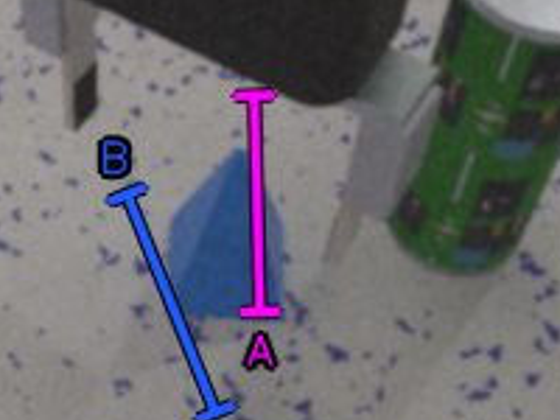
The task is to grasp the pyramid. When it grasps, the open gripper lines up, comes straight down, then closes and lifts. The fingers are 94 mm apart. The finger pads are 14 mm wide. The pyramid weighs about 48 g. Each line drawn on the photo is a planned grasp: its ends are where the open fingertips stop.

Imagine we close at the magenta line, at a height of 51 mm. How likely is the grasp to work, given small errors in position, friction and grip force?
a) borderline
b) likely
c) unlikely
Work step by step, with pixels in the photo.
Open fingertips: (260, 311) and (254, 95)
Way in: clear.
The fingers overlap it by 20 mm from their tips.
Width at the pads: 15 mm
Once gripped, the pads press on it about 15° from head-on.
Weight: about 48 g
Center of mass: (229, 239), 4 mm horizontally from the middle of where it's gripped
The pads can hold that.
Answer: b
